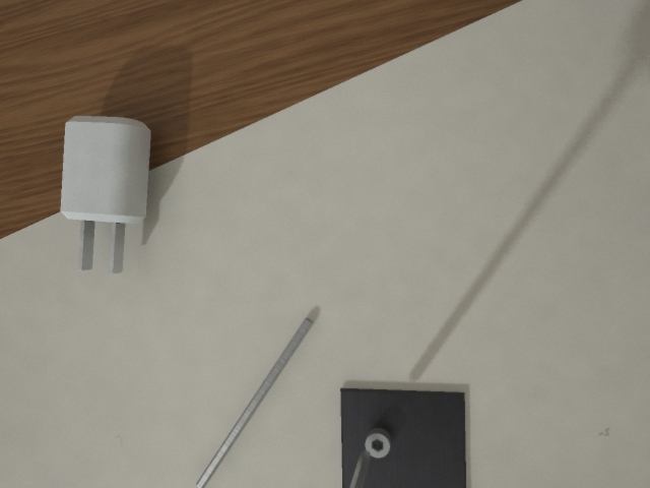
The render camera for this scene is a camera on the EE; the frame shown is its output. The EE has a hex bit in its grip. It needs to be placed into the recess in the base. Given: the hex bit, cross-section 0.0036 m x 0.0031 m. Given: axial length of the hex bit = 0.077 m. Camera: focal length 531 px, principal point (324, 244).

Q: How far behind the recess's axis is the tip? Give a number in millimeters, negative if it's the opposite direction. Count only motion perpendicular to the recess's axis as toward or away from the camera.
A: 1.3

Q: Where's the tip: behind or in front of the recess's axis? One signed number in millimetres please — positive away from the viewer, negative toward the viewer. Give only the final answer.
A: 1.3

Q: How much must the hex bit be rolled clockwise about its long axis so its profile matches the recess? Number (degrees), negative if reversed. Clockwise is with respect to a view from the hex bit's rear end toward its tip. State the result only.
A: -1.1

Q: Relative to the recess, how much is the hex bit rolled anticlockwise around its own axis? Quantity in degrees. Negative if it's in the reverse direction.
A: -1.1

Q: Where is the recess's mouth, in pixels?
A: (377, 445)

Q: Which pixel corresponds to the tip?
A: (365, 454)

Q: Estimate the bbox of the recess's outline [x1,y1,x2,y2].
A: [372, 440, 382, 451]

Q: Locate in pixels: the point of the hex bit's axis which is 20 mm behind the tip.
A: (357, 482)

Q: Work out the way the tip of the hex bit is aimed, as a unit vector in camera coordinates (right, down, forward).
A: [0.19, -0.02, 0.98]

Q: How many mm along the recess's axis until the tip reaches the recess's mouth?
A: 7.1 mm

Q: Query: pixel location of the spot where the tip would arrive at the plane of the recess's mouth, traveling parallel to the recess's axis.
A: (368, 446)
